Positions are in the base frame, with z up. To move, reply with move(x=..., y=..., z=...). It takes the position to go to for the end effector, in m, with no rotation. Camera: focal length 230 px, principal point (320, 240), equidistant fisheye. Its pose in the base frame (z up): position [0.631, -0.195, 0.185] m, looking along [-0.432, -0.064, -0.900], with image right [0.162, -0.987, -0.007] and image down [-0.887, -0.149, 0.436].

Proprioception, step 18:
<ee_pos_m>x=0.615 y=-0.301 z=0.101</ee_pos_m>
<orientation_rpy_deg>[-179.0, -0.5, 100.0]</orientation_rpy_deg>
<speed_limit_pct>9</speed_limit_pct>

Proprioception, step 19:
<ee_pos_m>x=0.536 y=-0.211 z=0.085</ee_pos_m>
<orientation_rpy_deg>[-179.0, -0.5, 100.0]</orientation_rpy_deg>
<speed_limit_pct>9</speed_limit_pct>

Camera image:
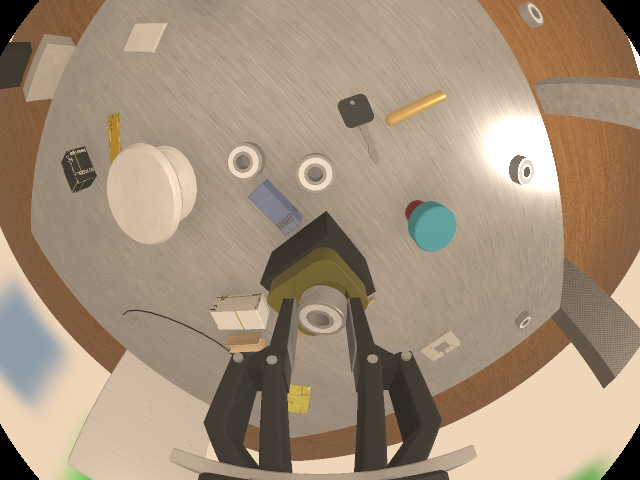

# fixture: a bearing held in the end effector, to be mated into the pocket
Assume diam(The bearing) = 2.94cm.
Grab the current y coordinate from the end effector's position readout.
-0.211
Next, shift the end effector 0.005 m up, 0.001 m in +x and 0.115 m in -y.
move(x=0.537, y=-0.326, z=0.090)
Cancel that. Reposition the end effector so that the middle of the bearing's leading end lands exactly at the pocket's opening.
move(x=0.531, y=-0.213, z=0.076)
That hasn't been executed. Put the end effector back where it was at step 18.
move(x=0.615, y=-0.301, z=0.101)
